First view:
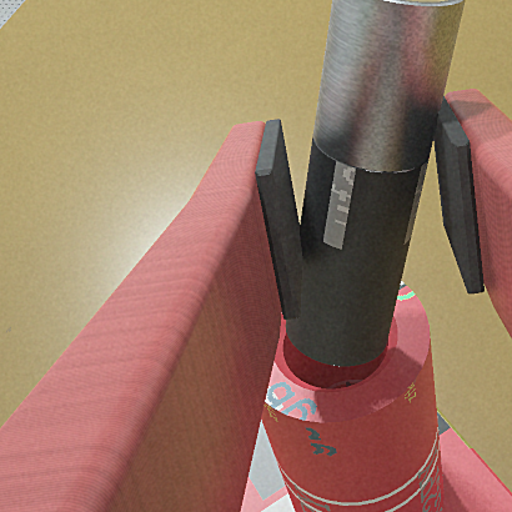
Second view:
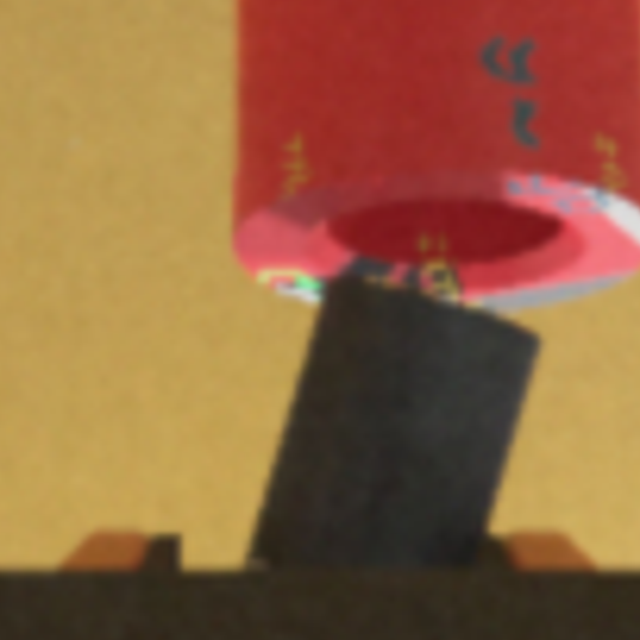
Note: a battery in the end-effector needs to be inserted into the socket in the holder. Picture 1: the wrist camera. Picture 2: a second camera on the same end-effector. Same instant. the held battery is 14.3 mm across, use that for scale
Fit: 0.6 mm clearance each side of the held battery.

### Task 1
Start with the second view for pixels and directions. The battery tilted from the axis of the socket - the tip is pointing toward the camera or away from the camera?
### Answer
Toward
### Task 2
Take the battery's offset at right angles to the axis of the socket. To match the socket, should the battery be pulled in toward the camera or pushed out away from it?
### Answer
Pushed out
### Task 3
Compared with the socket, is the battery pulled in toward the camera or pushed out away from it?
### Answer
Pulled in
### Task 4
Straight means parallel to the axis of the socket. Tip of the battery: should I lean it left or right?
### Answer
Left.
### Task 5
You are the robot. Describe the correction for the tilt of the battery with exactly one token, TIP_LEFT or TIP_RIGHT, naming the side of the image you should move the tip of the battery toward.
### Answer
TIP_LEFT
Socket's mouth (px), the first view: [333, 336]
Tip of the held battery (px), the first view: [336, 331]
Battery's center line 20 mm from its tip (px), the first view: [358, 211]
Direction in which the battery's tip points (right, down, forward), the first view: [-0.13, 0.86, 0.50]
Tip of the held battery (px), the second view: [436, 305]
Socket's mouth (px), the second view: [445, 248]
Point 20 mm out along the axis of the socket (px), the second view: [449, 548]
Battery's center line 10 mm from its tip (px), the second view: [392, 456]
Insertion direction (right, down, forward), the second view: [0.00, -0.96, 0.29]
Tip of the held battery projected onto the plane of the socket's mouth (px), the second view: [435, 233]
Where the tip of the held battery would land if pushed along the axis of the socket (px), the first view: [340, 352]
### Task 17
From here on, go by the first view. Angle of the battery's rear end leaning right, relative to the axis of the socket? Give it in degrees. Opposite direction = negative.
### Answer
+18
